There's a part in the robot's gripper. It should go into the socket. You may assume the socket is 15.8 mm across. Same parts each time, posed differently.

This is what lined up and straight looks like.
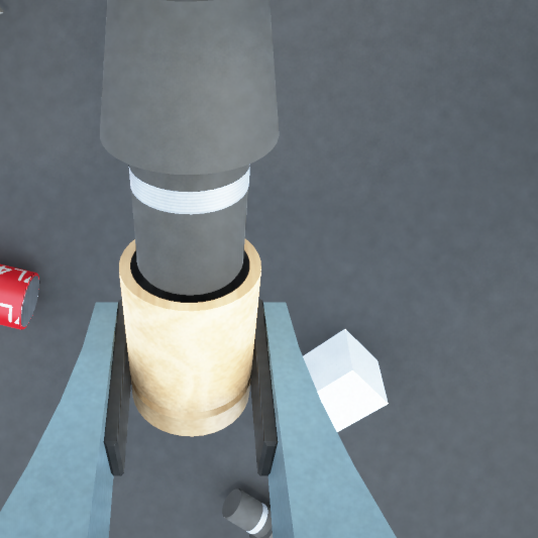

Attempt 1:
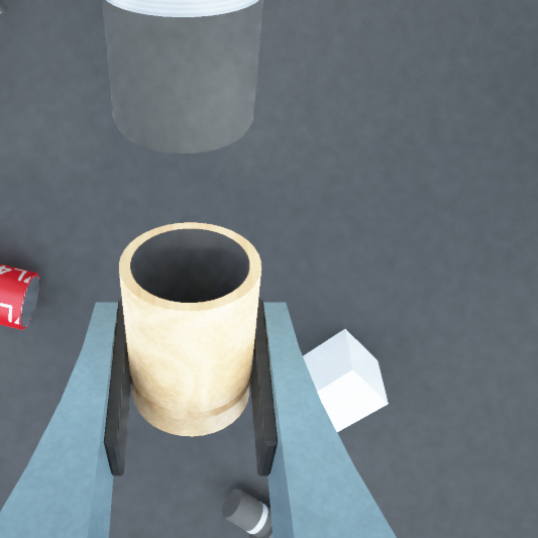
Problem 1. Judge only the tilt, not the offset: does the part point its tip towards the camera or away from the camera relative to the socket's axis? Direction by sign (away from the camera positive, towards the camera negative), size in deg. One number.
2.8
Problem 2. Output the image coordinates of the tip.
(183, 118)
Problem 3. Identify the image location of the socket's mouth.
(190, 262)
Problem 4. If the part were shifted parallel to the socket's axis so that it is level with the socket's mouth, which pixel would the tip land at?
(185, 289)

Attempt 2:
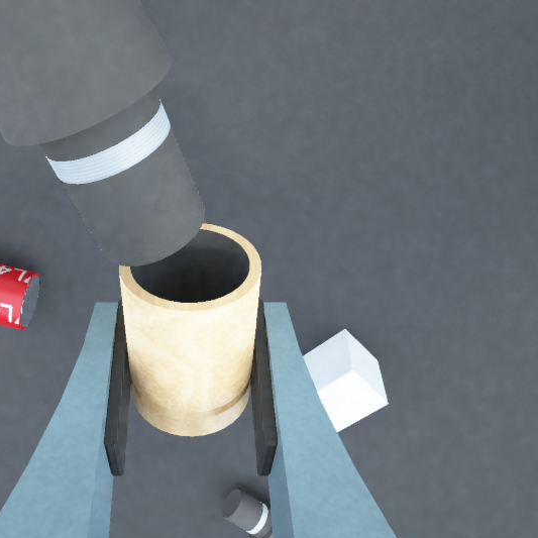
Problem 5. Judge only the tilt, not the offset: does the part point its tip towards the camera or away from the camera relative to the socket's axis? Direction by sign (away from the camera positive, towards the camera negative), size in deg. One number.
-2.2
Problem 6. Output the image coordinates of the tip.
(154, 231)
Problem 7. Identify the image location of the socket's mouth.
(190, 262)
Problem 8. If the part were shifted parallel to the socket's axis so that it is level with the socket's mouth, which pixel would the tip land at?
(156, 264)

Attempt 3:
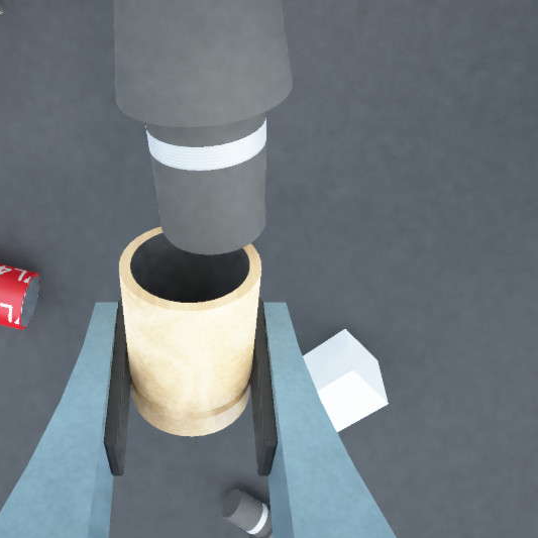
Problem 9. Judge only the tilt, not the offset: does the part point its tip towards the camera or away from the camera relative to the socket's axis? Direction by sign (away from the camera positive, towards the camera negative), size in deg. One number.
0.4
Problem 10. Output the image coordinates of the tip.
(213, 224)
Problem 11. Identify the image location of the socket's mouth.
(190, 262)
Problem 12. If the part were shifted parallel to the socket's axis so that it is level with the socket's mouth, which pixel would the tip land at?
(213, 245)
